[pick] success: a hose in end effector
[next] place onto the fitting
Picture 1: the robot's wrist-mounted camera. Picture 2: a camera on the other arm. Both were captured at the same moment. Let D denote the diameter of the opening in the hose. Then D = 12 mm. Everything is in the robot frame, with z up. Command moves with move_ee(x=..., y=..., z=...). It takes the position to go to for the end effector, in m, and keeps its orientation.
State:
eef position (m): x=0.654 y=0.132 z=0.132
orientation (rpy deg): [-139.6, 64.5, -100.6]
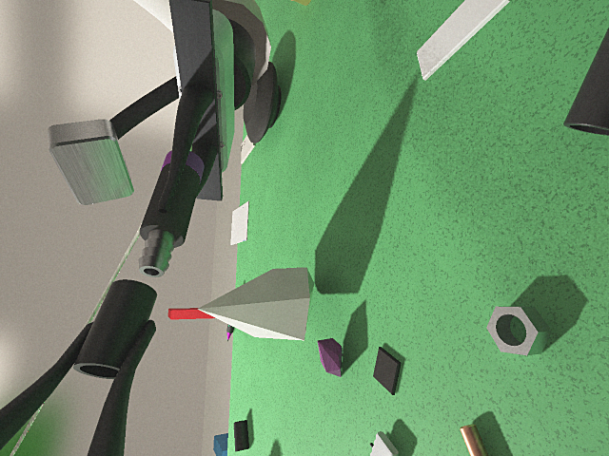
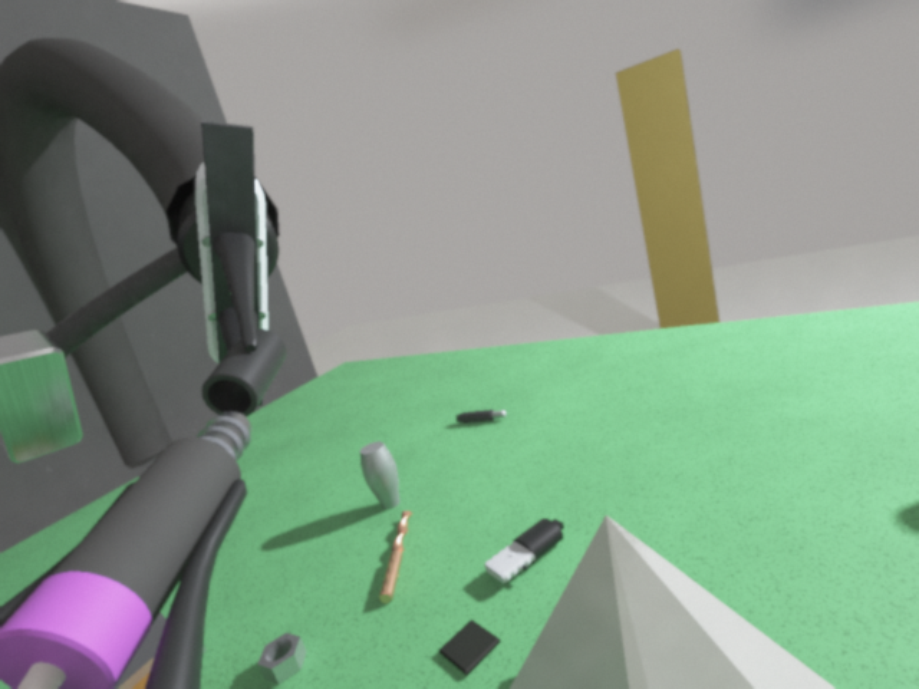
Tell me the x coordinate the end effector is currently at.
0.654 m
